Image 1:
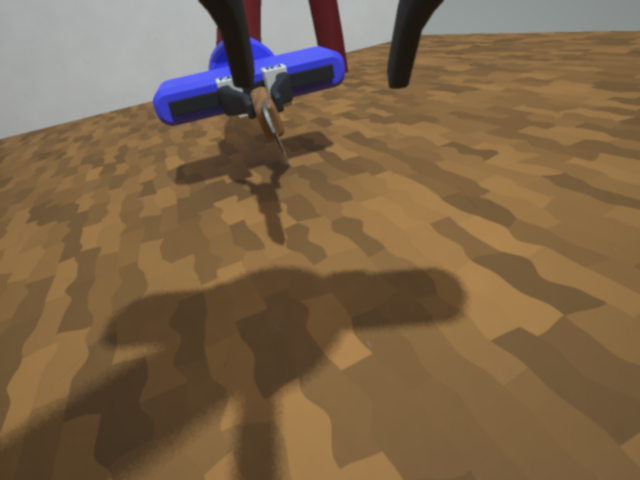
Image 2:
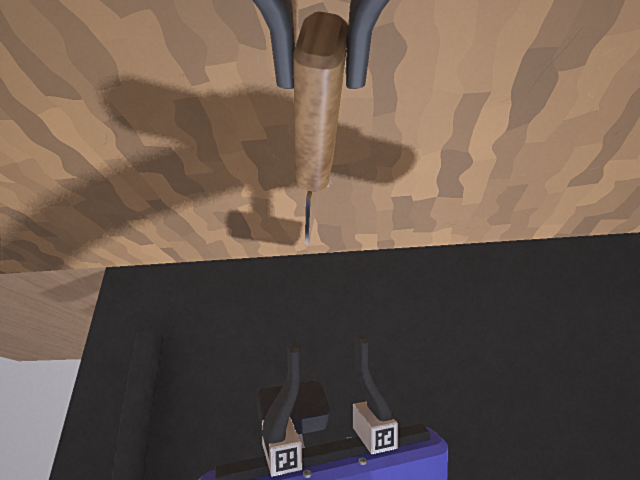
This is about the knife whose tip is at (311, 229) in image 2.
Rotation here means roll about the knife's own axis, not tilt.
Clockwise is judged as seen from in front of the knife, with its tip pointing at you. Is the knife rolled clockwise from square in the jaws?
no
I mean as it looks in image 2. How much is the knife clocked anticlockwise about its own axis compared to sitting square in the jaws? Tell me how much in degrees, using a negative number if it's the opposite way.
-10
